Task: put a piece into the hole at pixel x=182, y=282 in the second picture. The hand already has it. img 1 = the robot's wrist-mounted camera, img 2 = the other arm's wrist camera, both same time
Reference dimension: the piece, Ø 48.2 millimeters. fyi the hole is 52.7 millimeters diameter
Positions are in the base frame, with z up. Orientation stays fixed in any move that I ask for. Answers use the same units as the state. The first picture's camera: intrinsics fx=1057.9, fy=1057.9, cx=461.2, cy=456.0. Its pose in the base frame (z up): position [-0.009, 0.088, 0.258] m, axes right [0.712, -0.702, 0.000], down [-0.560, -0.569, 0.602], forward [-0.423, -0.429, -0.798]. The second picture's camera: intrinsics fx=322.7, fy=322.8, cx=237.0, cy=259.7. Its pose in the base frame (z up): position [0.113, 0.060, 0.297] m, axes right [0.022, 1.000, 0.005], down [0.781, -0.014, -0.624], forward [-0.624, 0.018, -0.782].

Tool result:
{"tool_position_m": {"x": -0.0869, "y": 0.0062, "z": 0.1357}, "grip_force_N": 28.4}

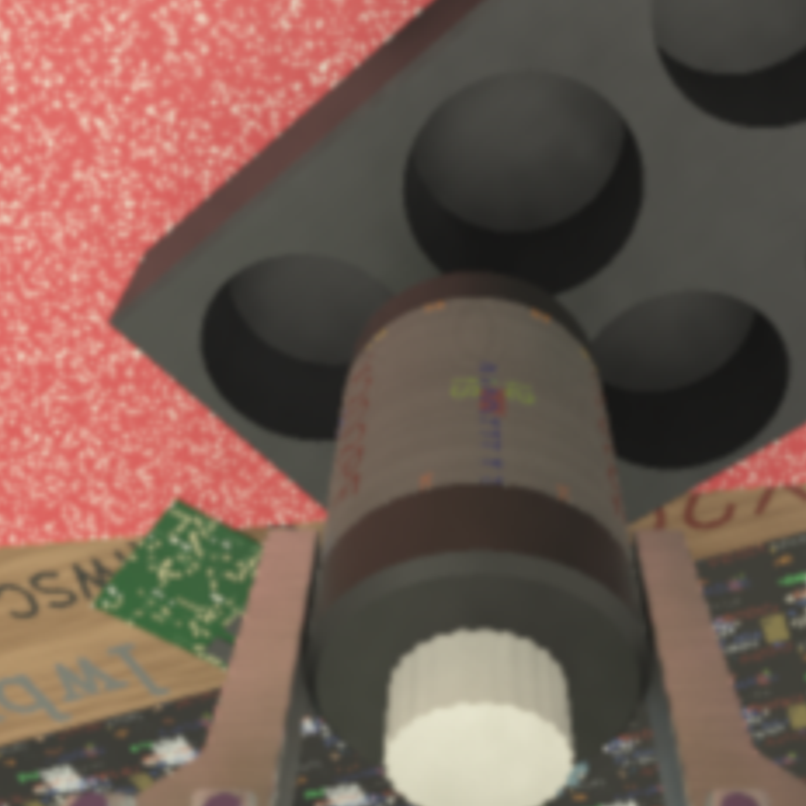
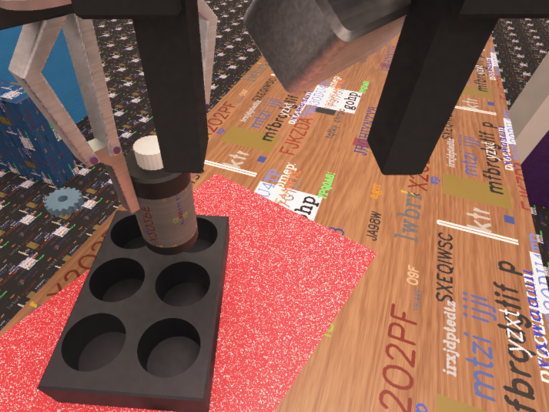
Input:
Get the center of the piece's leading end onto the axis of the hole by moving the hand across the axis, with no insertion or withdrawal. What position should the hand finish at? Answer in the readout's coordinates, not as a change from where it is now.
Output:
{"x": -0.0647, "y": 0.0128, "z": 0.1357}
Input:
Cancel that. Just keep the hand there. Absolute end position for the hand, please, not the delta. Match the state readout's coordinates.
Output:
{"x": -0.0869, "y": 0.0062, "z": 0.1357}
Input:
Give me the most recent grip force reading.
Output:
28.4 N
